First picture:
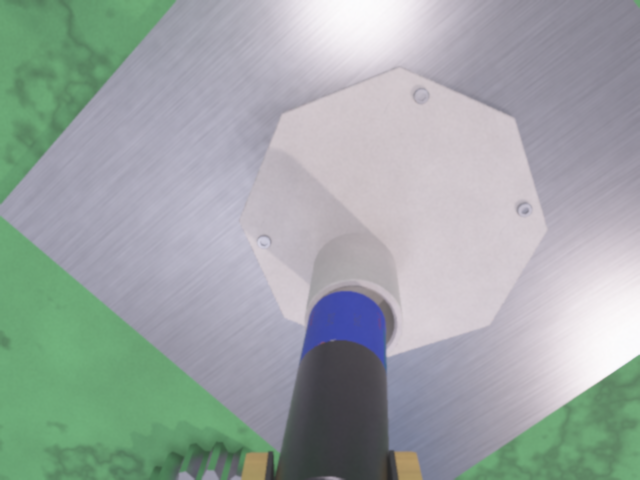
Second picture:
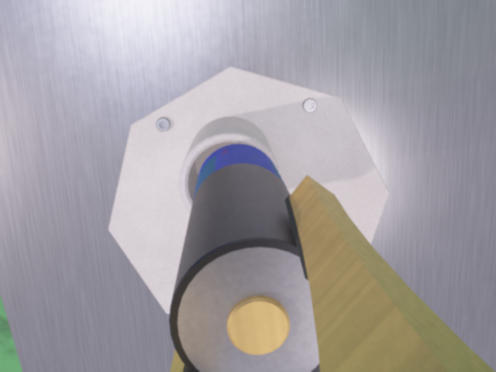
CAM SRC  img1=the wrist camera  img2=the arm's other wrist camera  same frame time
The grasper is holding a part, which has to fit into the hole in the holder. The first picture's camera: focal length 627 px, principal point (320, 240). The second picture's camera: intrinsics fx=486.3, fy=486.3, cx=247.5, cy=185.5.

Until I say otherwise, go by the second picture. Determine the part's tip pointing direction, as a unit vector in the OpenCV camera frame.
[-0.05, -0.24, 0.97]
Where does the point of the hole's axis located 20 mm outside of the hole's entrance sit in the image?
(230, 207)
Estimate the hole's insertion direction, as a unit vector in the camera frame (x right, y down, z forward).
[-0.04, -0.26, 0.97]
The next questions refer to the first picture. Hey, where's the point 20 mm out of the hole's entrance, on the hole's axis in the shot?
(352, 364)
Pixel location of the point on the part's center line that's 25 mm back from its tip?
(341, 377)
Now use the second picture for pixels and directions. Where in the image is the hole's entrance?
(230, 184)
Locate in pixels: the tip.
(238, 183)
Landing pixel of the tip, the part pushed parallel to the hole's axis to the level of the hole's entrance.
(238, 181)
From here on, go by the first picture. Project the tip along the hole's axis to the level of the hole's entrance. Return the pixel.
(346, 321)
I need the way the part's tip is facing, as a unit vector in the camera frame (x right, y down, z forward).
[0.08, -0.36, 0.93]
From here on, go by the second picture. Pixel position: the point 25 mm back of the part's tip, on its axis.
(242, 211)
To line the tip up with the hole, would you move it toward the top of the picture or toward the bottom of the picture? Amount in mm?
down, 0.8 mm
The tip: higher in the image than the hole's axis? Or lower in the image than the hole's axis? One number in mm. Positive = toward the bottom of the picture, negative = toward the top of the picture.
-0.8
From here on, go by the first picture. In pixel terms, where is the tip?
(346, 325)
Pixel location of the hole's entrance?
(353, 324)
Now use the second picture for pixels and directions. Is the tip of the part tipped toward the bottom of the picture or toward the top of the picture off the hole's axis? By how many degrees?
down, 1°
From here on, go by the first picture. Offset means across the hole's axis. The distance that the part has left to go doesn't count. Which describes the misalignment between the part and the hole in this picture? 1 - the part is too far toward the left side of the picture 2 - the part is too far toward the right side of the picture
1
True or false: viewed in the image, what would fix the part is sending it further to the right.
True
